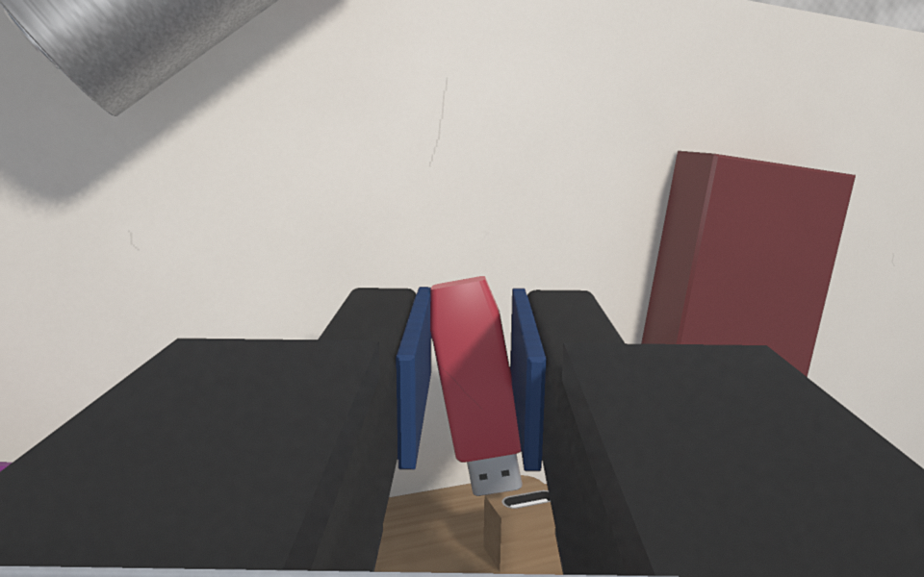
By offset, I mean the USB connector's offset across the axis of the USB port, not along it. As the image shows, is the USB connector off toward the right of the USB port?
No
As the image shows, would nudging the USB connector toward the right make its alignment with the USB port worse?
No
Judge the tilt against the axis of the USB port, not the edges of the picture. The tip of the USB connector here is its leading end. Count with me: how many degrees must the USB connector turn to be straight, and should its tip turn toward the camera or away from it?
3.2 degrees, away from the camera.
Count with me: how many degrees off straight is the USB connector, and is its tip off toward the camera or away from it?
3.2 degrees, toward the camera.
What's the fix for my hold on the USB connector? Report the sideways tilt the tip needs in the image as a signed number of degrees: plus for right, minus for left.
-11.3°
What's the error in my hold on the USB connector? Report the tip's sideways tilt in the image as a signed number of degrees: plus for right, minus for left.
11.3°
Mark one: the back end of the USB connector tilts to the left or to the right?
left
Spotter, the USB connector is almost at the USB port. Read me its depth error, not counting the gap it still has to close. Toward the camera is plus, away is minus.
+3 mm
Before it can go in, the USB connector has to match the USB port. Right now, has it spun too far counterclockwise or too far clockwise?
clockwise
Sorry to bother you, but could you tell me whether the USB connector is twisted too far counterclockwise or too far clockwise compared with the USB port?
Clockwise
